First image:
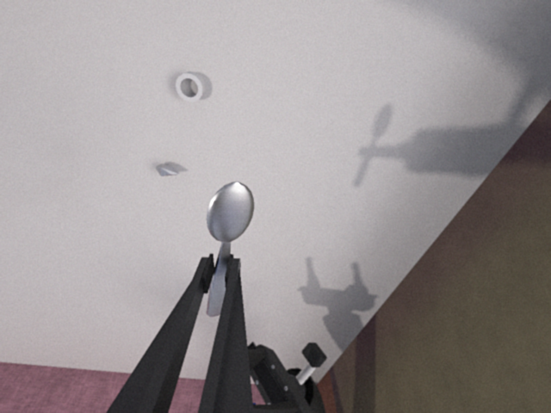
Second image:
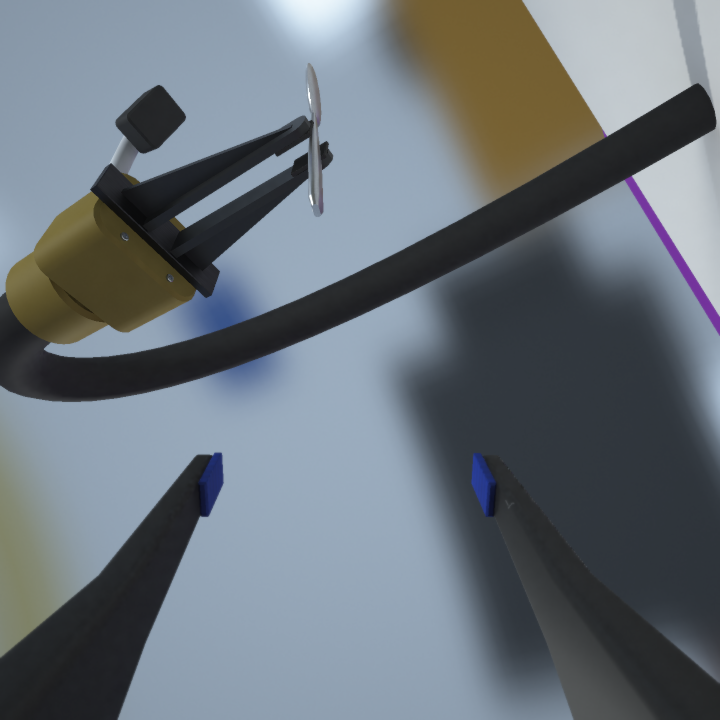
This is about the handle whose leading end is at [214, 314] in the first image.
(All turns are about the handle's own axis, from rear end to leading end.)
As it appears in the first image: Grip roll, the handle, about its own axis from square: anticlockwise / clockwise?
Anticlockwise
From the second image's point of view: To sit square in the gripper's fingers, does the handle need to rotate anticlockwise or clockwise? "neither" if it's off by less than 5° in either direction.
Anticlockwise
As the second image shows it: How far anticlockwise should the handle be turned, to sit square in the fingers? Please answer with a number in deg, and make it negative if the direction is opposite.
23
